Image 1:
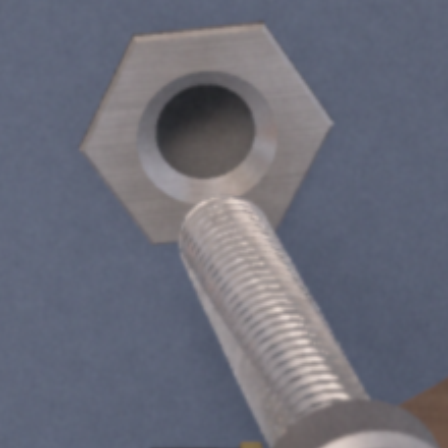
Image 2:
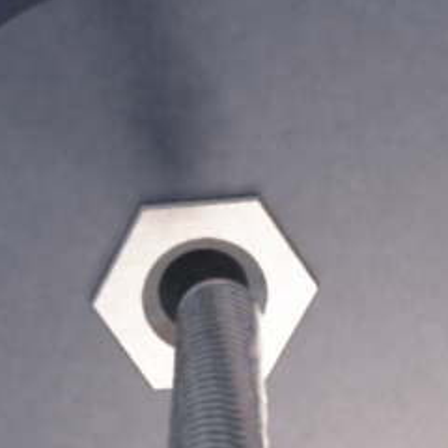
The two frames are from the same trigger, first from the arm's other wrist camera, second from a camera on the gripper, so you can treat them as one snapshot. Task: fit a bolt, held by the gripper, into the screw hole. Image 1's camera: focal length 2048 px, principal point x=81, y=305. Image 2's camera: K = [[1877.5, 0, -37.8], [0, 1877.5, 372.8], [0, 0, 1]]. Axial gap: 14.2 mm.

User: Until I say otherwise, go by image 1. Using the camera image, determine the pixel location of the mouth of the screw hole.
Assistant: x=207, y=138

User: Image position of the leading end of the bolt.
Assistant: x=222, y=235

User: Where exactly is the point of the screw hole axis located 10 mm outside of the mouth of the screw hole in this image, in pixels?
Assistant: x=217, y=177

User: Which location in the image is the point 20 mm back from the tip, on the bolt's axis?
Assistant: x=272, y=333

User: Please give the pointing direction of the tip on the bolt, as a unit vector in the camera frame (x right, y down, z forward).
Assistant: [-0.13, -0.40, 0.91]

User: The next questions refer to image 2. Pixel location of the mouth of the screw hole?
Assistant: x=204, y=297

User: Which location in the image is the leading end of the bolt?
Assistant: x=219, y=316

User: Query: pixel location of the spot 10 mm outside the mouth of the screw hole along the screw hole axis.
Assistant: x=214, y=335

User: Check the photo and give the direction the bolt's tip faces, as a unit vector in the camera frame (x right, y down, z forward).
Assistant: [0.13, -0.41, 0.90]

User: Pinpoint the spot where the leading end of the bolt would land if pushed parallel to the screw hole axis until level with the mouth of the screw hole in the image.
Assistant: x=205, y=262

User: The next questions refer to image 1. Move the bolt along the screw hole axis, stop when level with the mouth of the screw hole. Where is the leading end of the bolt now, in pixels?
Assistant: x=207, y=177

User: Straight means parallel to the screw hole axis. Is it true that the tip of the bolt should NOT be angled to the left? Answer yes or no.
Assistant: yes

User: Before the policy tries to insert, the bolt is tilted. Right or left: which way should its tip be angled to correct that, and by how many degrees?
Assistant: Right, 6 degrees

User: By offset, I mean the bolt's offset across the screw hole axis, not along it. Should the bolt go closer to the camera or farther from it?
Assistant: Closer

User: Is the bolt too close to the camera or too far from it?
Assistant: Too far
